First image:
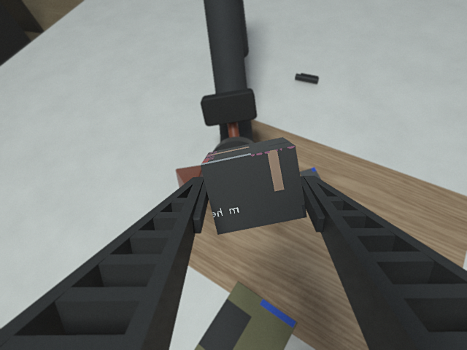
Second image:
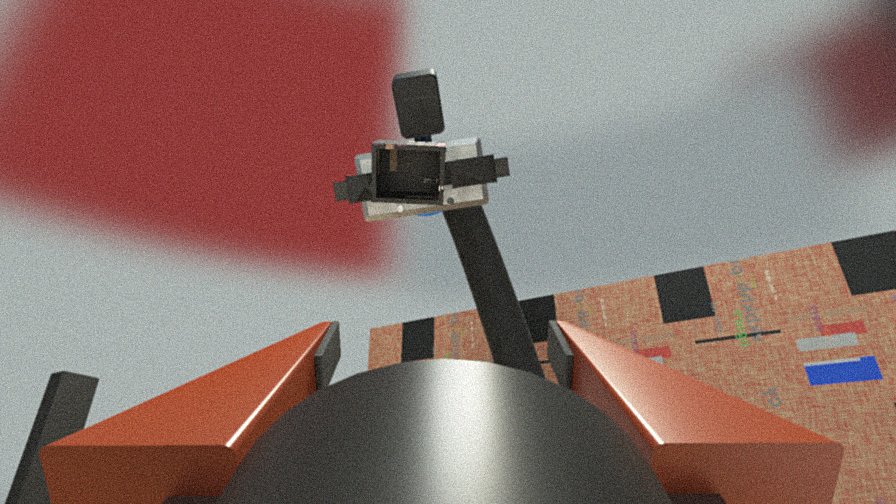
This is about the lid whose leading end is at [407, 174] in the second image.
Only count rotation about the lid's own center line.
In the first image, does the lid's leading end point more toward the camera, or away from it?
away

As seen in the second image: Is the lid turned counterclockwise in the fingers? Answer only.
no

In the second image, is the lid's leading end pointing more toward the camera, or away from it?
toward

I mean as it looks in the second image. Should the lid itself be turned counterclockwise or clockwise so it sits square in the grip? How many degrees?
counterclockwise, 11°

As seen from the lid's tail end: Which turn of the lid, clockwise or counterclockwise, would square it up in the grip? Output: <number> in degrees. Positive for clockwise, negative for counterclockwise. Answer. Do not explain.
+11
